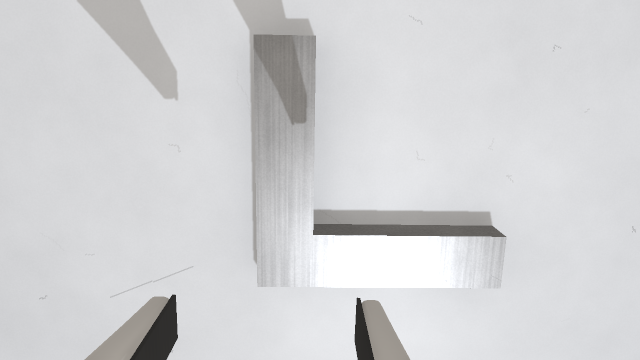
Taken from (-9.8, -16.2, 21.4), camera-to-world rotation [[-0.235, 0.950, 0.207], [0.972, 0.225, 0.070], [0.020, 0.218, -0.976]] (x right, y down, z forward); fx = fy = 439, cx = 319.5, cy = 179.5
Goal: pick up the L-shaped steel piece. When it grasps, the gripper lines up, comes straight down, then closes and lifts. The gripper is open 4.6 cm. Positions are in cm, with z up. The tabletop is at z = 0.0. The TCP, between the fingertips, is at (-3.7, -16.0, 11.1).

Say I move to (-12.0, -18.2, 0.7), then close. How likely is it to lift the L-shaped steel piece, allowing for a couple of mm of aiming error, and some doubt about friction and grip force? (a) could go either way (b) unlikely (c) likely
b
